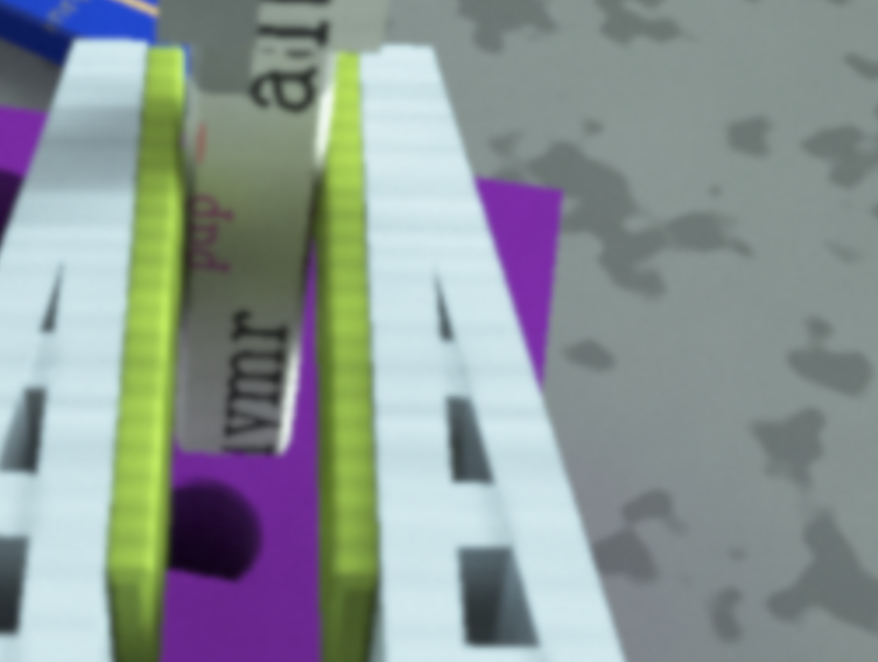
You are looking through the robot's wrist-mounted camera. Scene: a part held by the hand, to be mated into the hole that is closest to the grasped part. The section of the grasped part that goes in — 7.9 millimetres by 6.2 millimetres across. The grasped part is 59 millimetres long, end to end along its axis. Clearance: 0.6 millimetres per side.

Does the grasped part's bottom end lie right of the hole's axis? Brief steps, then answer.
Tip at (231, 429), hole at (192, 535)
Gap along the axis ≈ 8.3 mm
Pushed straight in, it lands at (230, 498)
Its miss has a component of 38.1 px right
Scale that way ≈ 14.13 px/mm
Offset = 38.1 / 14.13 = 2.7 mm
Answer: Yes
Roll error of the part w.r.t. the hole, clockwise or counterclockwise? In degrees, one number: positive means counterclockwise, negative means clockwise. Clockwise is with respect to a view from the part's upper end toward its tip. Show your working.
Across its tip, its midline runs from (180, 426) to (282, 431)
Matched to the hole, that would run from (181, 419) to (281, 439)
So it's rolled about 10° counterclockwise
Answer: 10
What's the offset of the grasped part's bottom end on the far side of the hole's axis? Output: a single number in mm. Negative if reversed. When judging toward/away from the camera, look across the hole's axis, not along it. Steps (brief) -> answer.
Tip at (231, 429), hole at (192, 535)
Gap along the axis ≈ 8.3 mm
Pushed straight in, it lands at (230, 498)
Its miss has a component of 37.2 px away from the camera
Scale that way ≈ 12.04 px/mm
Offset = 37.2 / 12.04 = 3.1 mm
Answer: 3.1
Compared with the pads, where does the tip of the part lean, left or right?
Left
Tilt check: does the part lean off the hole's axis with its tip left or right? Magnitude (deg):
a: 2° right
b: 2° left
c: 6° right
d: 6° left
b
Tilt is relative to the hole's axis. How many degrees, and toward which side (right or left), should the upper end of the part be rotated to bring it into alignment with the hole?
2° to the left
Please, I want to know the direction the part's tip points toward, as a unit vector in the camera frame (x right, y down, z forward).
[-0.04, 0.67, 0.74]
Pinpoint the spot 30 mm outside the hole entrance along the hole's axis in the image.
(187, 251)
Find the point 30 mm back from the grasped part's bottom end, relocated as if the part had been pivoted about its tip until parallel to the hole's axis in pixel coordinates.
(234, 111)
